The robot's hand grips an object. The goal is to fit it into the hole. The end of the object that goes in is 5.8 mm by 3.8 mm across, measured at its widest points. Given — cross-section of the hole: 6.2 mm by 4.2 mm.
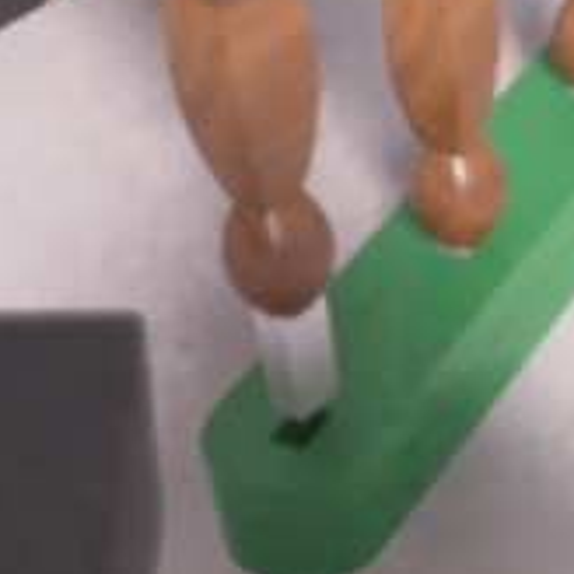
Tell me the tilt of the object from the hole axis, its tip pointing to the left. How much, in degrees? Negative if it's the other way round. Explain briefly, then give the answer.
Tip at [306, 399]
30 mm back along its center line: [257, 138]
If it were straight, that would be at [257, 138]
The difference has a component of 0.0 px to the right
At about 11.37 px/mm, that's 0.0 / 11.37 = 0.0 mm
Its rear end leans asin(0.0 / 30) = 0° that way
Answer: 0
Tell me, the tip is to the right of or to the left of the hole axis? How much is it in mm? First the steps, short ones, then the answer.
Tip at [306, 399], hole at [301, 426]
Gap along the axis ≈ 2.7 mm
Pushed straight in, it lands at [310, 420]
Its miss has a component of 9.9 px to the right
Scale that way ≈ 10.01 px/mm
Offset = 9.9 / 10.01 = 1.0 mm
Answer: Right, 1.0 mm
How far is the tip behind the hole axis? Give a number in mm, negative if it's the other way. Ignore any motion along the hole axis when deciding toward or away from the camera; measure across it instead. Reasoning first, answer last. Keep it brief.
Tip at [306, 399], hole at [301, 426]
Gap along the axis ≈ 2.7 mm
Pushed straight in, it lands at [310, 420]
Its miss has a component of 4.2 px away from the viewer
Scale that way ≈ 6.39 px/mm
Offset = 4.2 / 6.39 = 0.7 mm
Answer: +0.7
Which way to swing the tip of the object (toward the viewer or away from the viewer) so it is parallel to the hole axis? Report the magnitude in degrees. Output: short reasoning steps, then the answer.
If it were straight, the object would be seen about 51° from end-on
It's seen about 51° from end-on
Its rear end leans 51 - 51 = 0°
Answer: 0°
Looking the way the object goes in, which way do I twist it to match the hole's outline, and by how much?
Counterclockwise, 10°
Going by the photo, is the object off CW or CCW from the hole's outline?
It's off 10° CW.
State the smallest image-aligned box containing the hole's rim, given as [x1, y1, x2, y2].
[267, 402, 335, 450]
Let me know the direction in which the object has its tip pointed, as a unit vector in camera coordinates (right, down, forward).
[0.13, 0.73, 0.67]
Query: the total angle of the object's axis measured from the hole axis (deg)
0°
